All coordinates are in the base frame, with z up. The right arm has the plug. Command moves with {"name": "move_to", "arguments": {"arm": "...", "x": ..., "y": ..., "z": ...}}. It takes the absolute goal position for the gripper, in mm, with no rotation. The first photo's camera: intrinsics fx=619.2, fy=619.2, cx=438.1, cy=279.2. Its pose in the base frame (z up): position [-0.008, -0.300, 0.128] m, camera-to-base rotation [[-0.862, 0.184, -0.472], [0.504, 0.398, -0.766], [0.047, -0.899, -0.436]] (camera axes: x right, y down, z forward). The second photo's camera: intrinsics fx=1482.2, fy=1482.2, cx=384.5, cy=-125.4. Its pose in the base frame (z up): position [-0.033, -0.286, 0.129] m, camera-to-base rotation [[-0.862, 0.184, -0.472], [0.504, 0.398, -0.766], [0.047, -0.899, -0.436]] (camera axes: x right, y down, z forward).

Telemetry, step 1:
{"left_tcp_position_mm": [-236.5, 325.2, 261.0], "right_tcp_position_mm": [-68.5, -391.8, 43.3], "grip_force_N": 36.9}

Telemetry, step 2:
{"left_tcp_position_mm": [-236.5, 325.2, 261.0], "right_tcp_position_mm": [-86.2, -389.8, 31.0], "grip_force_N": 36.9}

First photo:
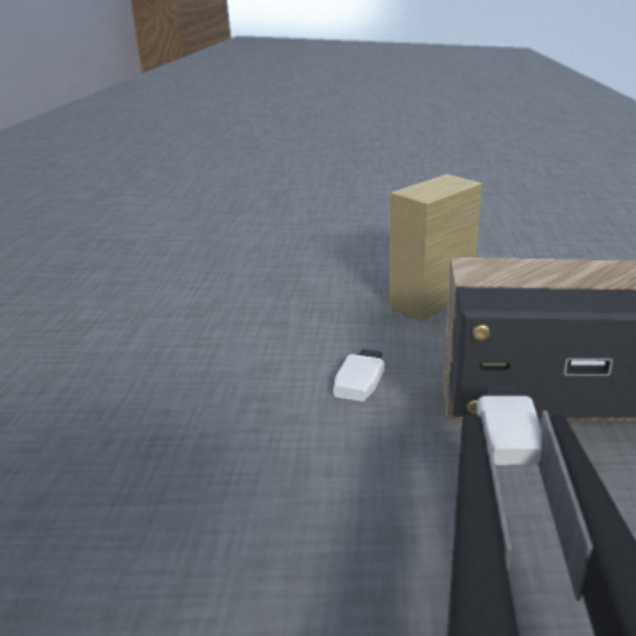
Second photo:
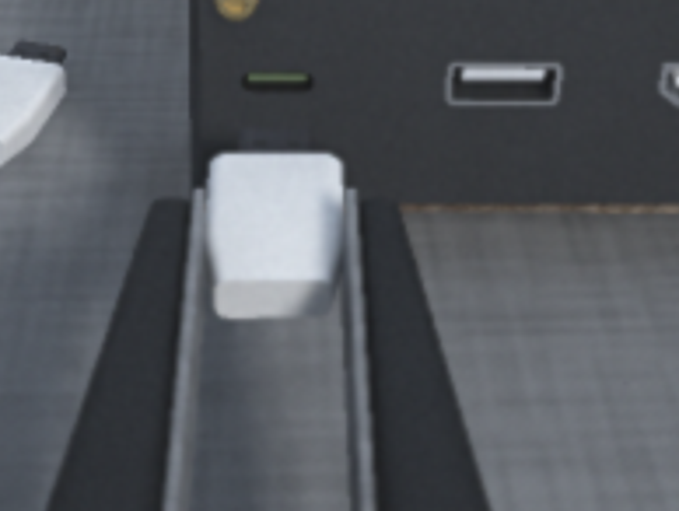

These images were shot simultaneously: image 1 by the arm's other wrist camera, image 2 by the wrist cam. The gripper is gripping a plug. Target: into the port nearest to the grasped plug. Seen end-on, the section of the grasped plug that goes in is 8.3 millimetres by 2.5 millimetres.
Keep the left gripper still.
{"name": "move_to", "arguments": {"arm": "left", "x": -236.5, "y": 325.2, "z": 261.0}}
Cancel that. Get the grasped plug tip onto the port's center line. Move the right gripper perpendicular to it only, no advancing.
{"name": "move_to", "arguments": {"arm": "right", "x": -86.2, "y": -389.8, "z": 31.0}}
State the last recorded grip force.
36.9 N
